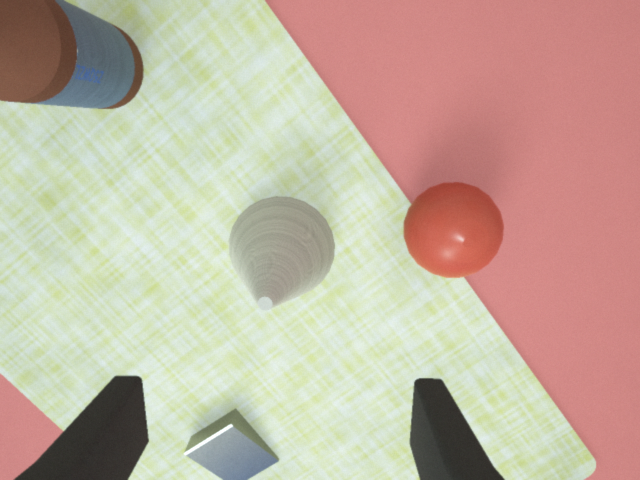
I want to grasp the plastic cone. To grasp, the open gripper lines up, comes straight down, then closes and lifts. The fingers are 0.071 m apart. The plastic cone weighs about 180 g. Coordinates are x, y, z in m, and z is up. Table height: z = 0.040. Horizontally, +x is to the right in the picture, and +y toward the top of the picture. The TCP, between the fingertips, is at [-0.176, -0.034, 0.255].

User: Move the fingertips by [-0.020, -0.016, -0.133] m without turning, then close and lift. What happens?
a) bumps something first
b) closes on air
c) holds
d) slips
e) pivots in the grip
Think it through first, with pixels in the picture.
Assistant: Open fingertips: [205, 286] and [328, 287]
Their height above the table: 0.082 m
Way in: clear.
The fingers overlap it by 0.022 m from their tips.
Width at the pads: 0.023 m
Once gripped, the pads press on it about 20° from head-on.
Weight: about 180 g
Center of mass: [278, 260], 0.000 m horizontally from the middle of where it's gripped
The pads can hold that.
Answer: c
